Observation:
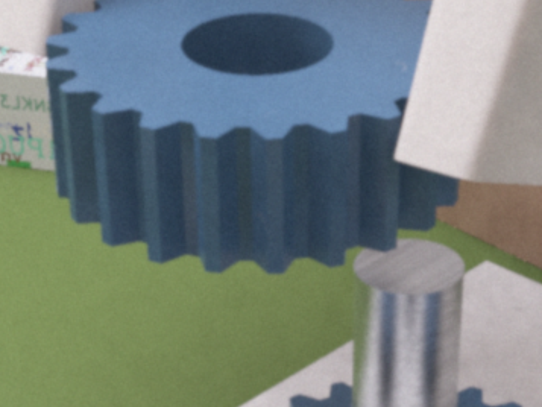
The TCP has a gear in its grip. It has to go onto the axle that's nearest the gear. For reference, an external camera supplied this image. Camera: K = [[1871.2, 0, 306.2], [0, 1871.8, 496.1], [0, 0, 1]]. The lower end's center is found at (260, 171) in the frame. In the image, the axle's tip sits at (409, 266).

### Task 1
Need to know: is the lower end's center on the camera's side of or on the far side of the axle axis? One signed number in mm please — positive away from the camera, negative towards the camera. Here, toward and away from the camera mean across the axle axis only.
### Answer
-0.5
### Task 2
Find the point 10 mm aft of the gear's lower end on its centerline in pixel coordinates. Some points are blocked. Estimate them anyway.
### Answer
(258, 89)
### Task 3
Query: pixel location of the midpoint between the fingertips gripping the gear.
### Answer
(258, 110)
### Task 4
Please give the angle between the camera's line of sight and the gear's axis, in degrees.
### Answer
62.8
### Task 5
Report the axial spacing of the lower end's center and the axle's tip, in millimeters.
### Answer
12.5
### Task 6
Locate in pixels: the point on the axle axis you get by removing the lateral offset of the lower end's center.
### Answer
(412, 169)
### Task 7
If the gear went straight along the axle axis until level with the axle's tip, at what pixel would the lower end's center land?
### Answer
(262, 267)
